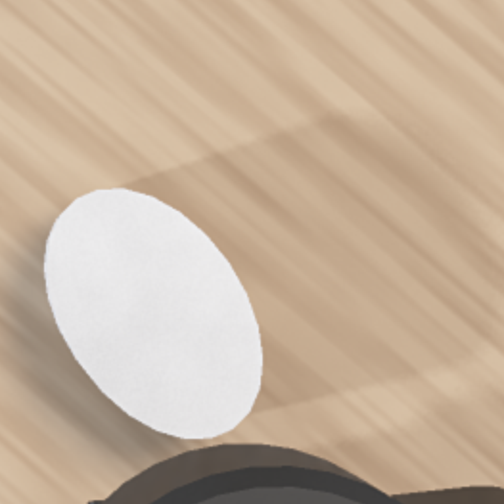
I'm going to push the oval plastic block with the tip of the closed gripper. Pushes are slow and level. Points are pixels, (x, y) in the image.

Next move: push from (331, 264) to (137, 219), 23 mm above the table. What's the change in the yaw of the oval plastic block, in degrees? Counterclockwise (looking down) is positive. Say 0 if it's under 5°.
36
